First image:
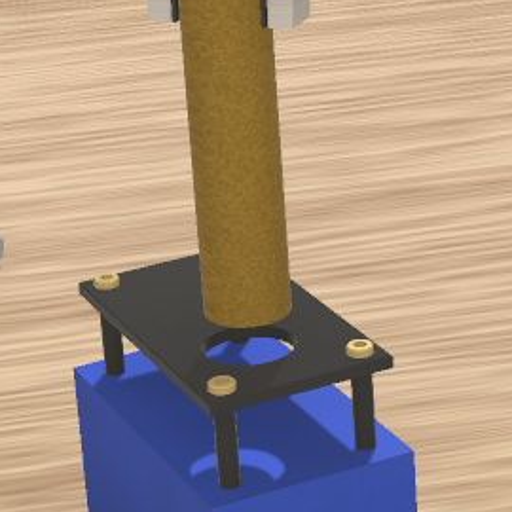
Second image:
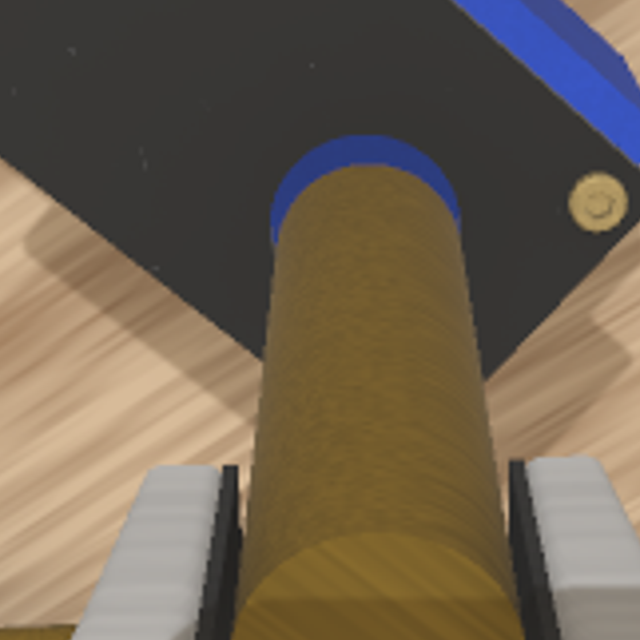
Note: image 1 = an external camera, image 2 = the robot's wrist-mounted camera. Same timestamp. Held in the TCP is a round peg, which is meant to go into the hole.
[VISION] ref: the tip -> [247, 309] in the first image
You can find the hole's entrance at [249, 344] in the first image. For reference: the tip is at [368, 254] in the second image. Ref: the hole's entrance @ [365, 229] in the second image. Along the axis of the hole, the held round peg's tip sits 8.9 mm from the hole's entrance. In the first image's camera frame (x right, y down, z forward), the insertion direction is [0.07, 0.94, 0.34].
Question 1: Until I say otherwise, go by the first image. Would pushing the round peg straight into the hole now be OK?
Yes. It's lined up and straight, so push it straight in.
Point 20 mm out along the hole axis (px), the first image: [243, 264]
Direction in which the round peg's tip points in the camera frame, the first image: [0.07, 0.94, 0.34]
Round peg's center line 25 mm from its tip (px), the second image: [370, 338]
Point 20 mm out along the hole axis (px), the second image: [366, 289]
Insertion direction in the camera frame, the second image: [0.00, -0.47, 0.88]
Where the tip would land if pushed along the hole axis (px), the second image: [368, 229]
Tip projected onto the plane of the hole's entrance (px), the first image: [250, 344]
